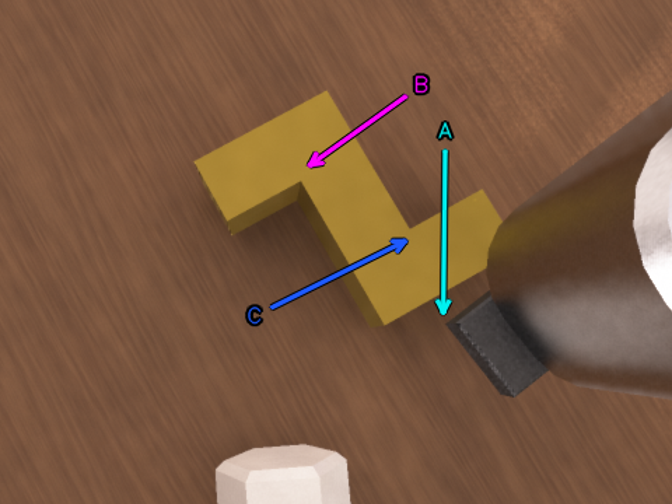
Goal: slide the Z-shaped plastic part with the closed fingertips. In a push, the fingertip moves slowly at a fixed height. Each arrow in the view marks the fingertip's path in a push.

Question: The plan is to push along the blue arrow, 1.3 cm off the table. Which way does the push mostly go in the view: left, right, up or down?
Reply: right

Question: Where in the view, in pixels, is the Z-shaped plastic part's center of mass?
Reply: (349, 213)

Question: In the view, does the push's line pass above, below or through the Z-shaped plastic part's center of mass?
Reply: Below it

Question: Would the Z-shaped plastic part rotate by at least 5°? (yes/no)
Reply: yes
